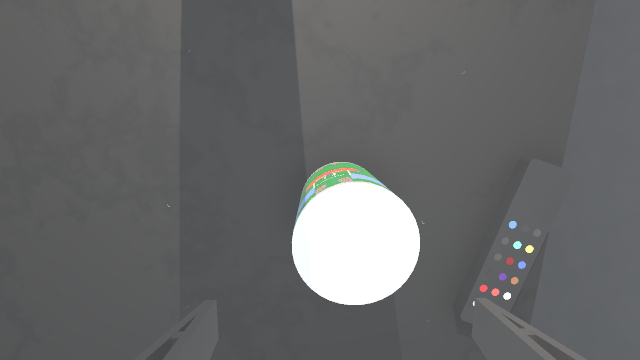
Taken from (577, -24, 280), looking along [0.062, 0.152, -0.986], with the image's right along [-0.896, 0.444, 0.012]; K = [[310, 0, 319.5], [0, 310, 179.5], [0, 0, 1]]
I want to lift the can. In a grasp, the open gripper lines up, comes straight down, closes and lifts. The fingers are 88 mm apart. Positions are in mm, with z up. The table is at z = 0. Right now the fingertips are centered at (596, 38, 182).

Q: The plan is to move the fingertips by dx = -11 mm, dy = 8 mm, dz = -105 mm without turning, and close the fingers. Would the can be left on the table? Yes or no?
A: No

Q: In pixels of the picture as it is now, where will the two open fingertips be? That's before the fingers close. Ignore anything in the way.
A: (285, 228) and (415, 228)

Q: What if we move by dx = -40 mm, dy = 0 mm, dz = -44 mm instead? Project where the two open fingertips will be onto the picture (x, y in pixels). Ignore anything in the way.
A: (319, 228) and (503, 227)

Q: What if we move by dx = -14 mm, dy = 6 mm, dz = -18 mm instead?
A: (270, 289) and (489, 287)
